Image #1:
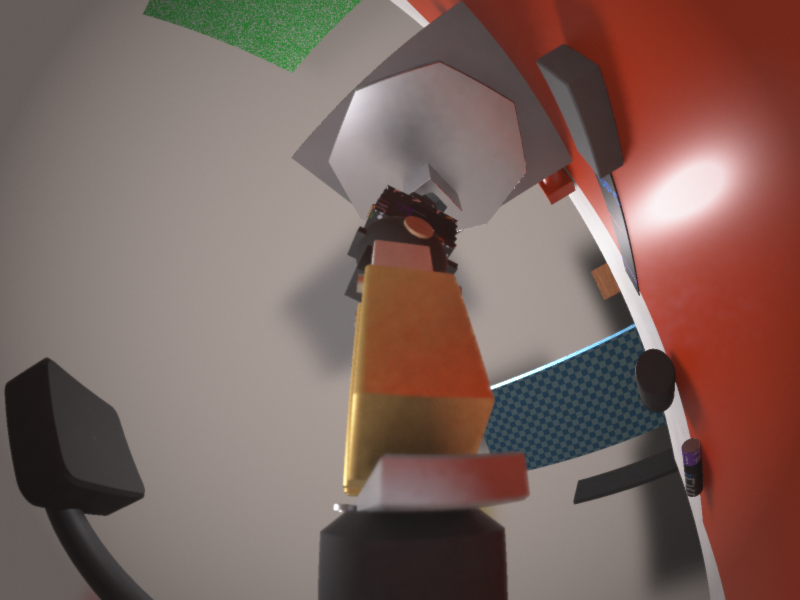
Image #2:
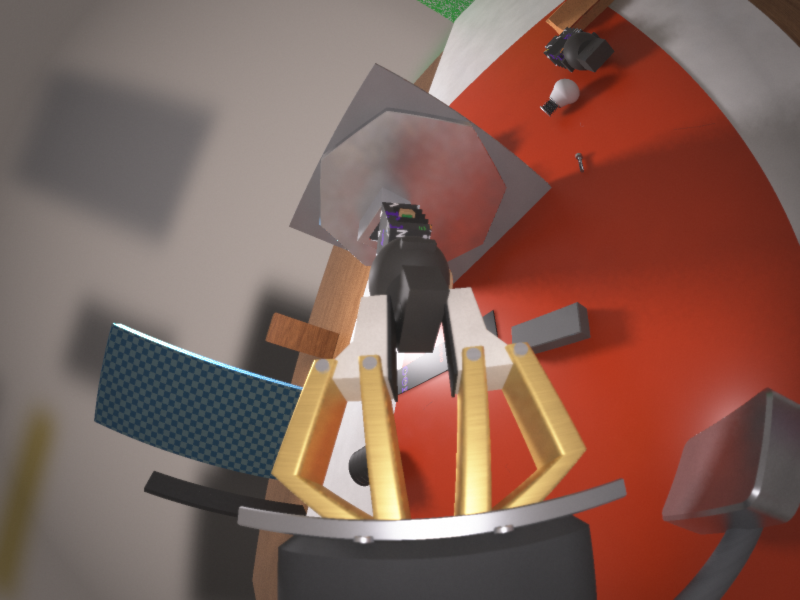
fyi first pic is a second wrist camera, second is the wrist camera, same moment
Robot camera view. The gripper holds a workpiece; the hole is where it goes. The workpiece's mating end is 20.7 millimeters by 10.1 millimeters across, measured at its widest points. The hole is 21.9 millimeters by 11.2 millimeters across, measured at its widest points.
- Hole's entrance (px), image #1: (433, 204)
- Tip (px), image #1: (420, 203)
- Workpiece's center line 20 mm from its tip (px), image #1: (415, 216)
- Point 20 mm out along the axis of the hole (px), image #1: (436, 223)
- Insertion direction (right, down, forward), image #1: [0.00, -0.77, 0.64]
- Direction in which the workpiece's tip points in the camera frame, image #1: [0.18, -0.64, 0.75]
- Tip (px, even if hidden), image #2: (391, 225)
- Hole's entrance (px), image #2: (384, 230)
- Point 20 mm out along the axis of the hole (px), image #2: (383, 250)
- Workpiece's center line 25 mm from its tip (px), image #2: (397, 243)
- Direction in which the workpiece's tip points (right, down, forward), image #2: [-0.14, -0.59, 0.79]
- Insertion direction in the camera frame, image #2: [-0.03, -0.76, 0.65]
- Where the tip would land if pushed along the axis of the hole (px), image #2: (391, 216)
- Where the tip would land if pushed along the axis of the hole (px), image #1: (419, 194)
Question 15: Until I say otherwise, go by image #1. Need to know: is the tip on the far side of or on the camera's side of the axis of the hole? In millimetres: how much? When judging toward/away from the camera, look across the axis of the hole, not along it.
8.9 mm to the camera's side
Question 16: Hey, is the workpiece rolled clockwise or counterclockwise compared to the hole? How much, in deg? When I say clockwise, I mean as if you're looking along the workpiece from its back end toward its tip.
23° counterclockwise
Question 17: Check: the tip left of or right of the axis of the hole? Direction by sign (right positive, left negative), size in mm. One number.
-8.1
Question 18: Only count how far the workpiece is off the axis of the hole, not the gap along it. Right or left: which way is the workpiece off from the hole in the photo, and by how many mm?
Left, 8.1 mm
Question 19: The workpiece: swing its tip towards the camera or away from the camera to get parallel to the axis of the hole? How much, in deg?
11° towards
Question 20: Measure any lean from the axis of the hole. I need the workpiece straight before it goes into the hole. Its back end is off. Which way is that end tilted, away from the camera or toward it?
Toward the camera.
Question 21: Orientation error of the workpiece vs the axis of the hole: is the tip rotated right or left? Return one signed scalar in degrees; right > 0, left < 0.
9
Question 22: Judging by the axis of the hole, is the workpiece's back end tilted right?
No
